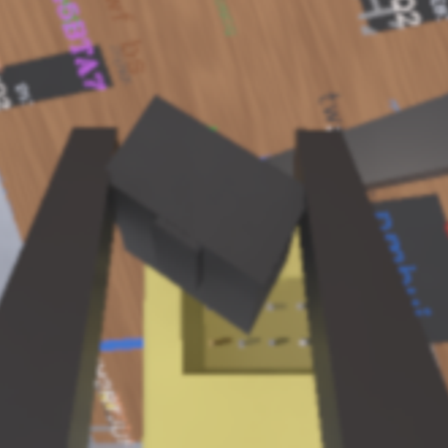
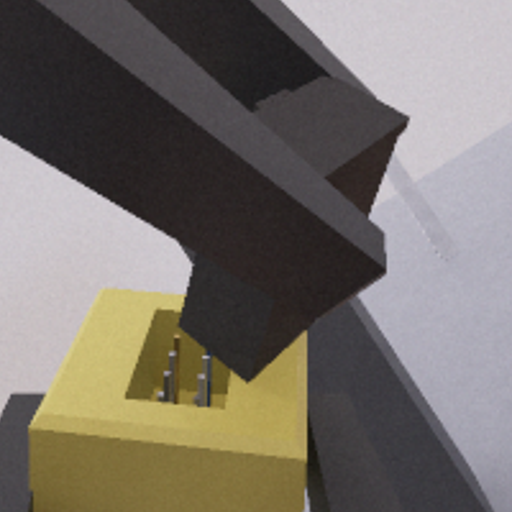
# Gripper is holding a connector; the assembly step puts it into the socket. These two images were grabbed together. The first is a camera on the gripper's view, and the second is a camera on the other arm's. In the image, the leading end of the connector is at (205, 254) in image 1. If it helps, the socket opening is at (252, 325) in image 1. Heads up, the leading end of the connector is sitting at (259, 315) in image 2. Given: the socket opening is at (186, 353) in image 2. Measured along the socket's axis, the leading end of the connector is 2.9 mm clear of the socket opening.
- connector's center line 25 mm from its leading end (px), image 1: (206, 196)
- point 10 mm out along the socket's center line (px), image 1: (235, 327)
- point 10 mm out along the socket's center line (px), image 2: (188, 277)
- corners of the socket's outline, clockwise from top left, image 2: (155, 308), (239, 316), (224, 409), (123, 398)
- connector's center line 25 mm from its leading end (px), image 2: (310, 156)
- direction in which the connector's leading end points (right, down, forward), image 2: [-0.18, 0.86, 0.48]
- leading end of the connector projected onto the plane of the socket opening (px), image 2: (259, 336)
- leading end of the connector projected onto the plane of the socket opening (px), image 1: (211, 255)
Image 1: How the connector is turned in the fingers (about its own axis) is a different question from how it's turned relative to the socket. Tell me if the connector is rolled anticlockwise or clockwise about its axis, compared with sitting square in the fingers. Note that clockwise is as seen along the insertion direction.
clockwise
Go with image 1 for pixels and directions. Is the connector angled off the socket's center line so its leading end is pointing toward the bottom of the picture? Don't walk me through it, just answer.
yes
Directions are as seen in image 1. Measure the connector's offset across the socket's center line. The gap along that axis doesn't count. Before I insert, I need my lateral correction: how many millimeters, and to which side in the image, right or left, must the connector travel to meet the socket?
5.7 mm, right
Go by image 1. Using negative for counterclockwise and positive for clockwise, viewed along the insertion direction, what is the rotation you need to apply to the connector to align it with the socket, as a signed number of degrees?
-31°
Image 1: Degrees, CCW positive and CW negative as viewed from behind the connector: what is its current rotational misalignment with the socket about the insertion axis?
-31°
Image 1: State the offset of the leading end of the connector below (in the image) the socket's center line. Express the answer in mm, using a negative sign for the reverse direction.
-8.4
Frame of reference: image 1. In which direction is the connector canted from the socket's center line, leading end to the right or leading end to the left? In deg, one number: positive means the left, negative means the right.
15
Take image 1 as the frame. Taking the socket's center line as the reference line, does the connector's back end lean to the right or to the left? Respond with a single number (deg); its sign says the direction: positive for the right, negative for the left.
15
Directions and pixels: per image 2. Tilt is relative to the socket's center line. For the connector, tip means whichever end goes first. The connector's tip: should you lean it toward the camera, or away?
toward
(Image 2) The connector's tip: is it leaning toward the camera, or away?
away
